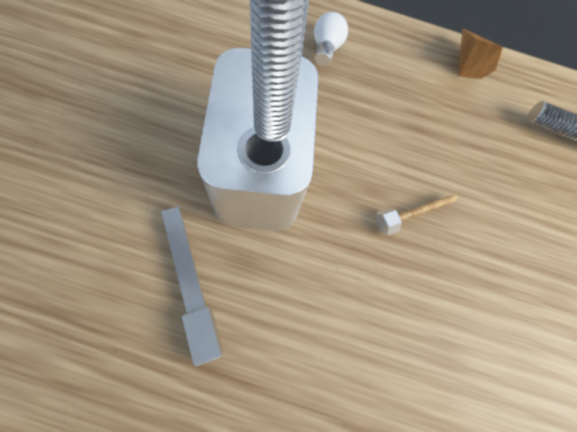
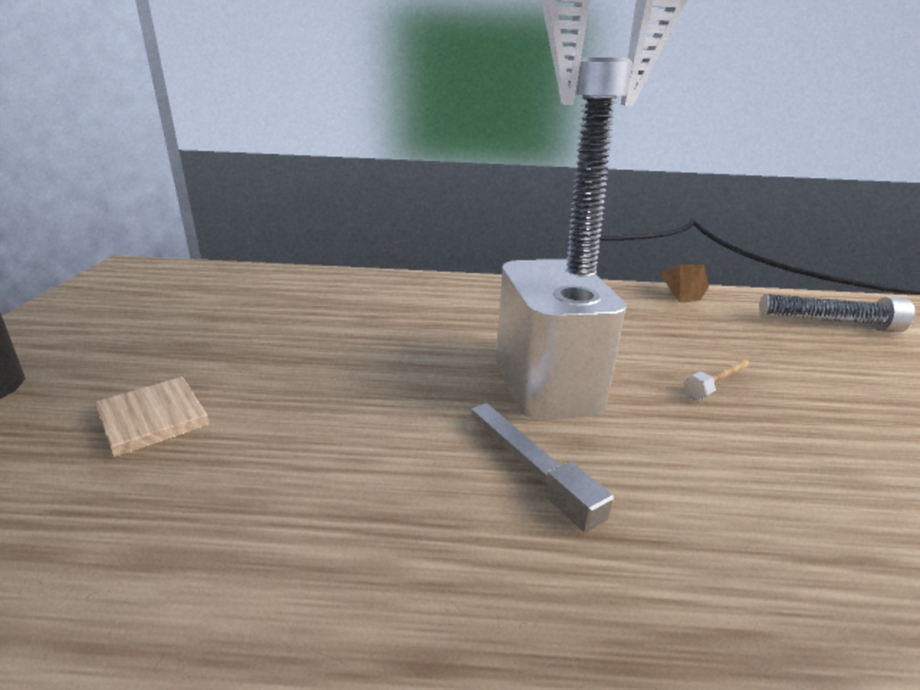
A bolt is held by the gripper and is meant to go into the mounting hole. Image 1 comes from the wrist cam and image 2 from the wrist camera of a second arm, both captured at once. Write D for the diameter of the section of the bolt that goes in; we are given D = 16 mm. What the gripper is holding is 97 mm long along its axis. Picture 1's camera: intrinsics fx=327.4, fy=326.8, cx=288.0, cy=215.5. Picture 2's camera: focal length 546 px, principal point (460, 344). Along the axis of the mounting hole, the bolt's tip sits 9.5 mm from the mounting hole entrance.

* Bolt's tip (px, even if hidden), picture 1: (272, 126)
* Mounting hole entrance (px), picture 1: (264, 148)
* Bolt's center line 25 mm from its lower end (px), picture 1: (274, 82)
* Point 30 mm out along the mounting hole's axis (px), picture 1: (266, 106)
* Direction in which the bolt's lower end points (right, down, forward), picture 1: [-0.08, 0.36, 0.93]
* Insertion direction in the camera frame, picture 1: [-0.09, 0.30, 0.95]
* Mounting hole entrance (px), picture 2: (577, 294)
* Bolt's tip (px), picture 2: (580, 272)
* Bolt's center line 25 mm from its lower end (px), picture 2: (585, 223)
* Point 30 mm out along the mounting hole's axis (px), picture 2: (585, 236)
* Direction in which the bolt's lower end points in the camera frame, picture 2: [-0.01, 0.90, 0.43]
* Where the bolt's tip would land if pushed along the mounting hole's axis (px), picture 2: (578, 289)
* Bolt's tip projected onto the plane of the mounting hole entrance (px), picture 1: (271, 138)
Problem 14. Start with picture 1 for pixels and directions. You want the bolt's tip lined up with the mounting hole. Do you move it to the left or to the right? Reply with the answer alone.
Left
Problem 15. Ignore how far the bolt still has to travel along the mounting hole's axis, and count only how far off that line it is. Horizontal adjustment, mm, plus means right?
-2.9 mm
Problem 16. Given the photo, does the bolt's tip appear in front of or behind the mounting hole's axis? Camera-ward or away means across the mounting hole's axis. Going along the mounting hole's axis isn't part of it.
Behind
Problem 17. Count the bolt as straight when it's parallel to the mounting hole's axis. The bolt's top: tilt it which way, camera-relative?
Toward the camera.
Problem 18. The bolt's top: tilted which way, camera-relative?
Away from the camera.
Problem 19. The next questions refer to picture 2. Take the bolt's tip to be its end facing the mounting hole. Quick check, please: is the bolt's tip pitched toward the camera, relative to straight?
Yes
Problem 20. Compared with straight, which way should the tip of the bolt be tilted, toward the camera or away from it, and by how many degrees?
Away from the camera, 2.9°
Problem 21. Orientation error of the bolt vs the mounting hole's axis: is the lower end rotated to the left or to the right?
Right
